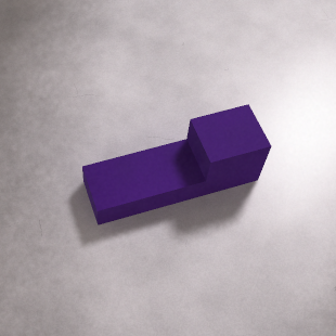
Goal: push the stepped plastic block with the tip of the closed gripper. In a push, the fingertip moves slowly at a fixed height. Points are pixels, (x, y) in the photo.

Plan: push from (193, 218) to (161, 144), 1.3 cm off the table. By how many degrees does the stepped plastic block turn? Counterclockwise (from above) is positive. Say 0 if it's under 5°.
-48
